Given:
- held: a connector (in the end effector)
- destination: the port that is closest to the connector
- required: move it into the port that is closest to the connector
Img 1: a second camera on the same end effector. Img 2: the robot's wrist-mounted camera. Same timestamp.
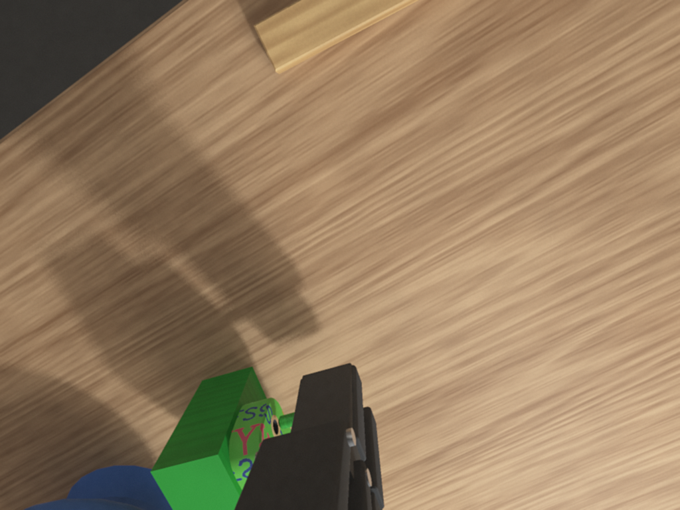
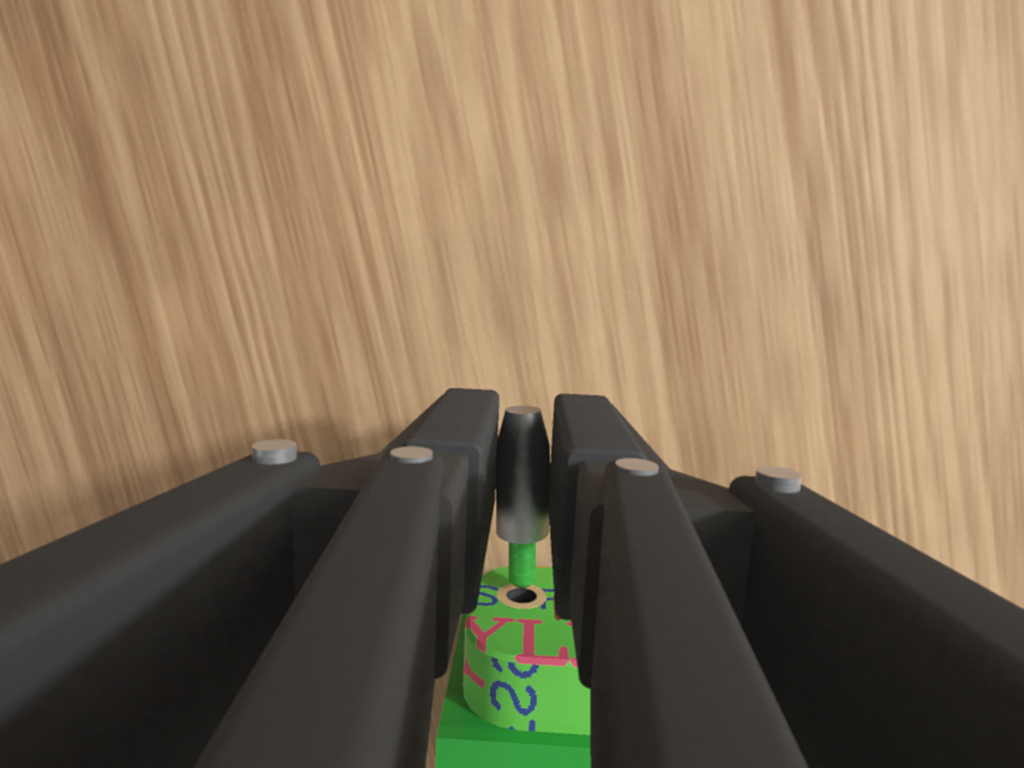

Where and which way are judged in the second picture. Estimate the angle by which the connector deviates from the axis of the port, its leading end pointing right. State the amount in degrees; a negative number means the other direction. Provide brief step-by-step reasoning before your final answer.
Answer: Leading end at [522, 583]
30 mm back along its center line: [522, 439]
If it were straight, that would be at [529, 437]
The difference has a component of 6.6 px left
At about 5.22 px/mm, that's 6.6 / 5.22 = 1.3 mm
Its tail end leans asin(1.3 / 30) = 2° that way, so its leading end points right
Final answer: 2
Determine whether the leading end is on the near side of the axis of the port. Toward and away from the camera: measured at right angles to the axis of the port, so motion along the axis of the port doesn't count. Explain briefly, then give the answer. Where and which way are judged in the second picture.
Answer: The second picture: leading end at [522, 583], port at [521, 595]
The first picture: leading end at [280, 423], port at [275, 427]
Let g be the gap along the axis, d the offset away from the second picture's camera, and s the offset to the right in the second picture
s ≈ 0.0 mm
In the second picture it looks 2.3 mm out along the axis: 0.88 g + 0.48 d = 2.3
In the first picture it looks -1.1 mm across the axis (down is positive): -0.6 d + 0.8 s = -1.1
Solving: g = 1.6 mm, d = 1.8 mm
Final answer: no
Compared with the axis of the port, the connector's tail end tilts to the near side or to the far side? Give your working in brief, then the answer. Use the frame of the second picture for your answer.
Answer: Leading end at [522, 583]
30 mm back along its center line: [522, 439]
If it were straight, that would be at [529, 437]
The difference has a component of 1.2 px to the near side
At about 1.31 px/mm, that's 1.2 / 1.31 = 0.9 mm
Its tail end leans asin(0.9 / 30) = 2° that way, so its leading end points to the far side
Final answer: near side
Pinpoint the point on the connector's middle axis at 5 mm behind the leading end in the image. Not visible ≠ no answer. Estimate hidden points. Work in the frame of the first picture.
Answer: [290, 420]
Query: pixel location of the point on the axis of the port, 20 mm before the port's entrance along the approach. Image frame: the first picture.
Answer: [320, 415]
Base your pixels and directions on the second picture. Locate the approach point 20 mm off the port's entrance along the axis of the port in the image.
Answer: [526, 499]
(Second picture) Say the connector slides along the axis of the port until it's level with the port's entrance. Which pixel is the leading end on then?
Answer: [521, 591]
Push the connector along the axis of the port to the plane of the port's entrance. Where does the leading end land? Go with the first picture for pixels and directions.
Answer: [276, 424]
